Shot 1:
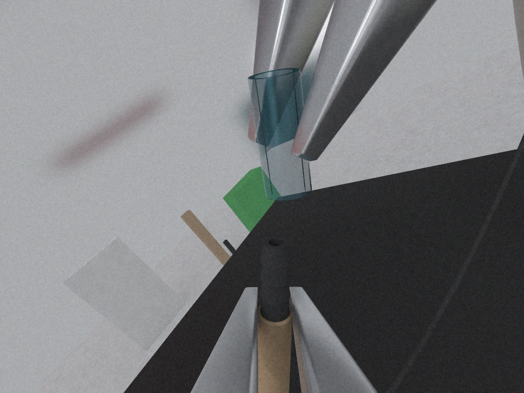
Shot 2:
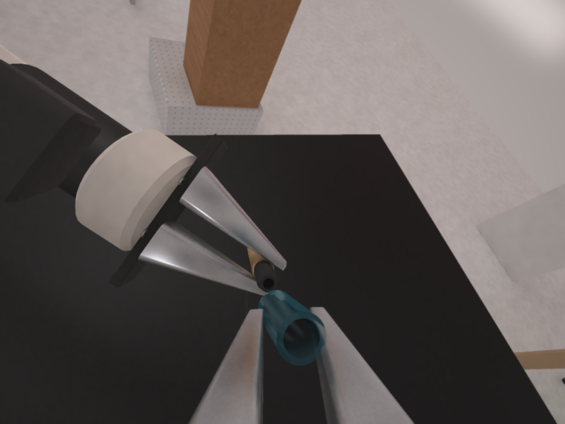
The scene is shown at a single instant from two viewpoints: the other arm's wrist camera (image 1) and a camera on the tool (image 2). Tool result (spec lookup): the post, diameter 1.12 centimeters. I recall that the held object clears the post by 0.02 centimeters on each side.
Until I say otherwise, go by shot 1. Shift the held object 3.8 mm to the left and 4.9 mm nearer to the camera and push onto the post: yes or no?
No. Tilt the held object's tail end 9 deg to the right, pivoting on its leading end. Then make that move, and push it straight on.
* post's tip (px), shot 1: [276, 242]
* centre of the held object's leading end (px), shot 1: [288, 193]
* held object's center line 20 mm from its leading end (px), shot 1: [281, 134]
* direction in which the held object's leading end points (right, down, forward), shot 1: [0.15, 0.94, 0.30]
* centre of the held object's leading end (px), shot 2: [275, 308]
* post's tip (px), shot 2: [268, 283]
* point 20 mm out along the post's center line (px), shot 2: [273, 297]
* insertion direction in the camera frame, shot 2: [-0.16, -0.03, 0.99]
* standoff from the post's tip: 16.4 mm
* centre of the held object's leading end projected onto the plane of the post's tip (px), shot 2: [271, 296]
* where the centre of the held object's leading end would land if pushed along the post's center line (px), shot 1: [287, 236]
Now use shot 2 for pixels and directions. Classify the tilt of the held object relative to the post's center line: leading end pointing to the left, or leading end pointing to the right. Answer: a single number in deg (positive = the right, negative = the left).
-7
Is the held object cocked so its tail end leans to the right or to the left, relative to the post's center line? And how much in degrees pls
right, 7 deg
